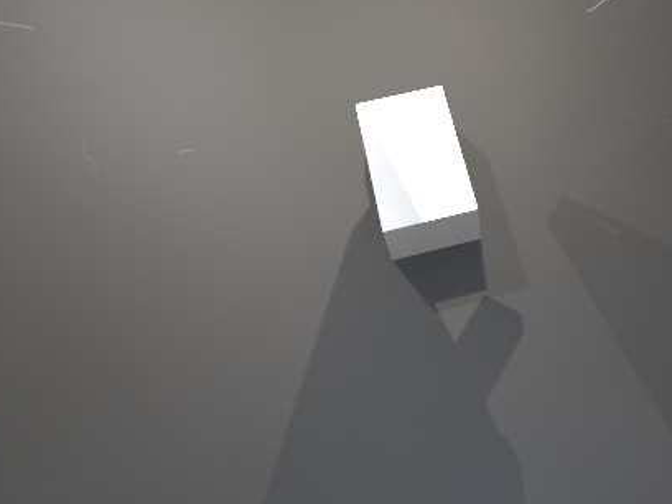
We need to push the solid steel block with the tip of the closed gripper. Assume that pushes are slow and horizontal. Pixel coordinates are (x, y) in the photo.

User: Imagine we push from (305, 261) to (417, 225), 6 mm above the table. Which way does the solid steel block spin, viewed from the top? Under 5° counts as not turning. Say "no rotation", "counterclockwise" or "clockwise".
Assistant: counterclockwise
